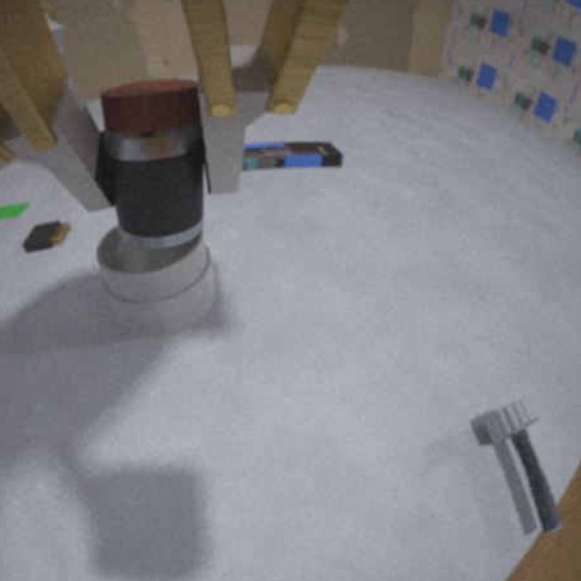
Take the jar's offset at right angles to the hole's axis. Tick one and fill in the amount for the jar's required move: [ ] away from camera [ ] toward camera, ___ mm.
Away from camera, 3.9 mm
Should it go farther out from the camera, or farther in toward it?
Farther out from the camera, 3.9 mm.
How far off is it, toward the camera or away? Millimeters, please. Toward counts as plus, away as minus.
+3.9 mm
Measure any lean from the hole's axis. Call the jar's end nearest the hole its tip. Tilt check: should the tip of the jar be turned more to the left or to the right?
right
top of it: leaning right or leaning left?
right
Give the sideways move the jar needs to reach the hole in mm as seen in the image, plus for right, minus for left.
-6.4 mm
